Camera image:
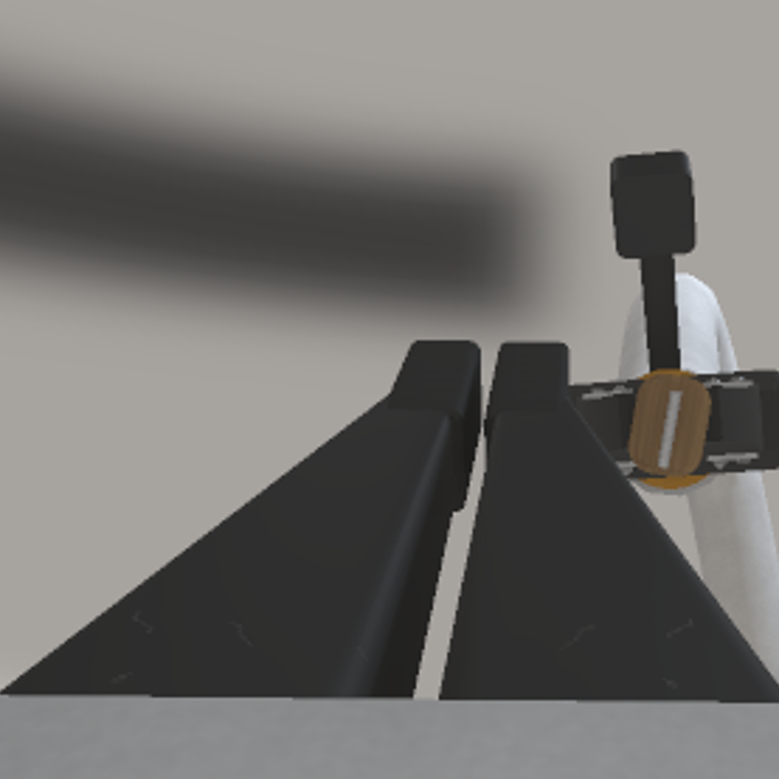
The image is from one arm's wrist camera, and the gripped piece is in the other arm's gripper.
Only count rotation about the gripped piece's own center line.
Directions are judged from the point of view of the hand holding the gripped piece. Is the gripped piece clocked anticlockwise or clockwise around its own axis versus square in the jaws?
Anticlockwise
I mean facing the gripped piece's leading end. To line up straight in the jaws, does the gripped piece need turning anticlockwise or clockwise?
Anticlockwise
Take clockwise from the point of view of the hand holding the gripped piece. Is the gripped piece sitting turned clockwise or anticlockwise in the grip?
Anticlockwise
